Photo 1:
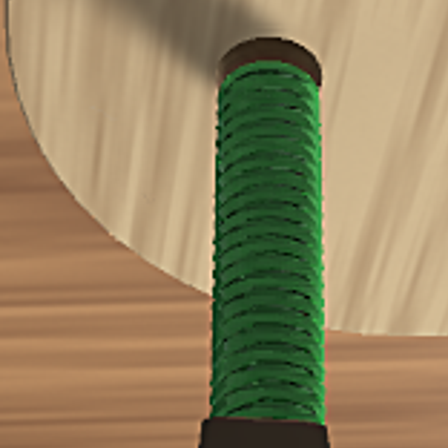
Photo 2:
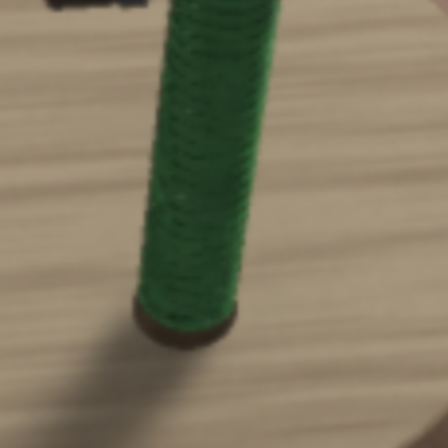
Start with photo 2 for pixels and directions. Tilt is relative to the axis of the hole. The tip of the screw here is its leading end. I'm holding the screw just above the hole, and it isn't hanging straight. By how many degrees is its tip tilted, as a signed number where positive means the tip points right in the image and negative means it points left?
-3°

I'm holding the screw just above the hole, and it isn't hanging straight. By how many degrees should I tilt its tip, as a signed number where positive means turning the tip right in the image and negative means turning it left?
3°

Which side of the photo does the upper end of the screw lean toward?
The right.
